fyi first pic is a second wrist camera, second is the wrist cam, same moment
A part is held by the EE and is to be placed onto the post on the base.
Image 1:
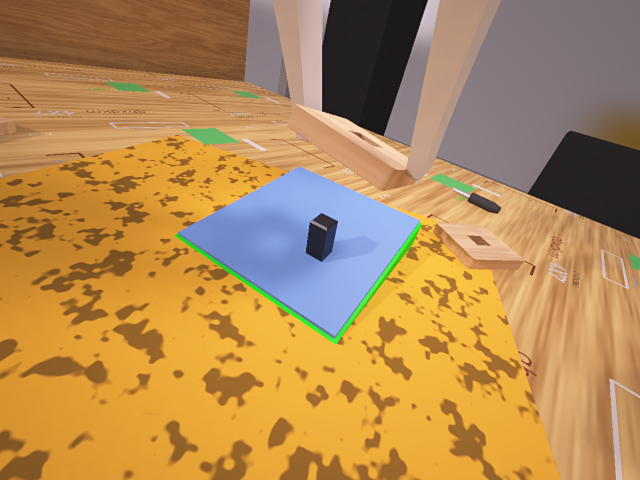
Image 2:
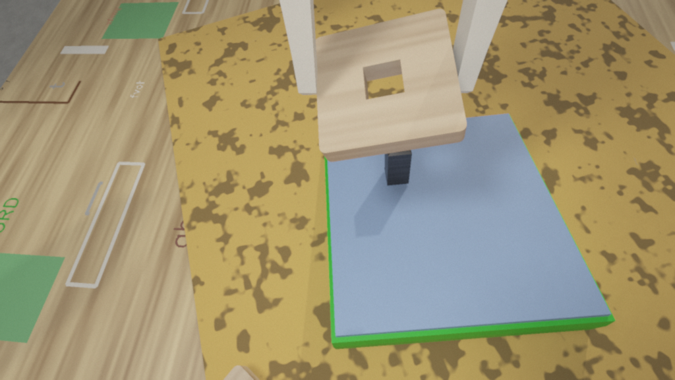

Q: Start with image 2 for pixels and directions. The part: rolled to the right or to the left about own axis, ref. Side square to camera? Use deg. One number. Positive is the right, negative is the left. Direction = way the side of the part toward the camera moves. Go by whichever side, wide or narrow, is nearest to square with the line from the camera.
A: -5.4

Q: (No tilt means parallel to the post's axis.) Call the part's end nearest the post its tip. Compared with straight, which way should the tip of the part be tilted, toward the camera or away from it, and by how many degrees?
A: Toward the camera, 20.2°

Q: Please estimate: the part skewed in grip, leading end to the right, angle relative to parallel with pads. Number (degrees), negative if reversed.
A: 13.5

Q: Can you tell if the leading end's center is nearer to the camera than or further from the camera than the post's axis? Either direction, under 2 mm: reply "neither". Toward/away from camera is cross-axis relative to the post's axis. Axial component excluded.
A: Nearer

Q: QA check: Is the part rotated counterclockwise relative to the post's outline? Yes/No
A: No
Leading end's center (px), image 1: [356, 157]
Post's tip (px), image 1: [324, 220]
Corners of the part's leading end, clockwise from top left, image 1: [284, 124], [338, 134], [414, 184], [382, 192]
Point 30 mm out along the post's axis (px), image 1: [335, 157]
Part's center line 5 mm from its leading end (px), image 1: [362, 145]
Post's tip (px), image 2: [398, 145]
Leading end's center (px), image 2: [386, 93]
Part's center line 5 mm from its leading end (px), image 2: [384, 84]
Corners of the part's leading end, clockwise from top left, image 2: [320, 53], [443, 25], [465, 141], [326, 163]
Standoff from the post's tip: 30 mm
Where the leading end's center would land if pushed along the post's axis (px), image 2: [384, 156]
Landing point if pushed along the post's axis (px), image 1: [342, 220]
